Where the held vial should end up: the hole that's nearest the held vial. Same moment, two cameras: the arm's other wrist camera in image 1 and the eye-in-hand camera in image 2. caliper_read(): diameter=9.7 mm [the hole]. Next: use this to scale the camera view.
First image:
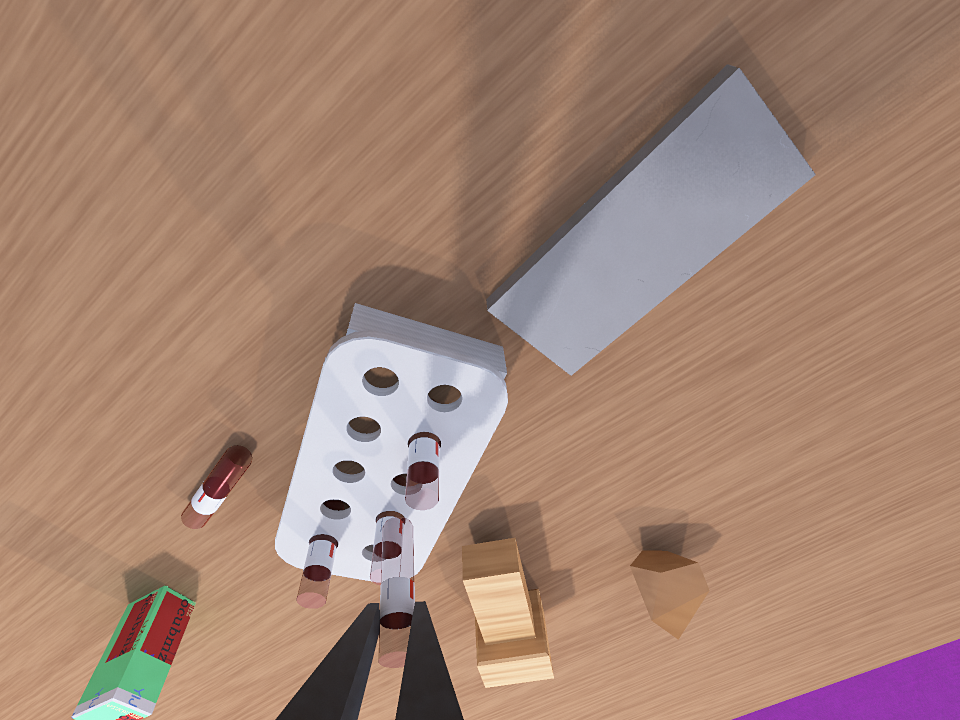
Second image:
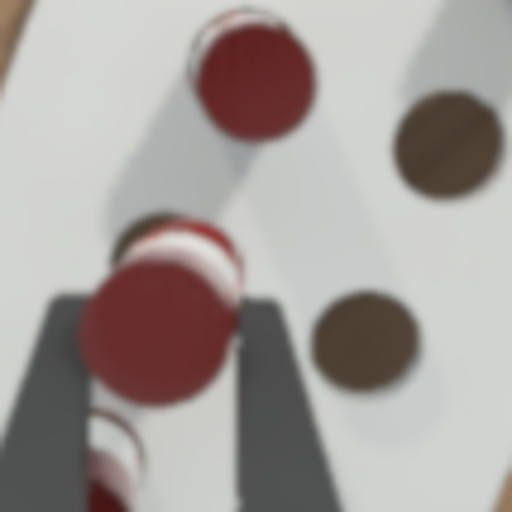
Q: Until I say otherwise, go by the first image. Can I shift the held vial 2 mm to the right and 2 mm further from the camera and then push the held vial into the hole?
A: No. That move goes the wrong way. Tilt the held vial's back end 4 deg to the left and 3 deg nearer to the camera, pivoting on its tip. Move the held vial 2 mm to the right and 2 mm nearer to the camera. Then push it straight in.
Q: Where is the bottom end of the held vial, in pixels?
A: (398, 525)
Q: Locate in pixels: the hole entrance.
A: (406, 484)
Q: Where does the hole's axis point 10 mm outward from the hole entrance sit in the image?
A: (404, 510)
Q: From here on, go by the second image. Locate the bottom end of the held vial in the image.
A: (189, 274)
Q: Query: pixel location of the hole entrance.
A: (166, 269)
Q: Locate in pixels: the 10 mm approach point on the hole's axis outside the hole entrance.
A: (165, 289)
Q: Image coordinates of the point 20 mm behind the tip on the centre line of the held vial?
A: (173, 302)
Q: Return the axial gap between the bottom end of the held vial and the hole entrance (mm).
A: 14
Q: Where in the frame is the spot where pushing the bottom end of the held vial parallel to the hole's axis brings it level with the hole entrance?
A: (187, 248)
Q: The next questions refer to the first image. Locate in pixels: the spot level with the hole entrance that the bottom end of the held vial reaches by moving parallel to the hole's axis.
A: (401, 488)
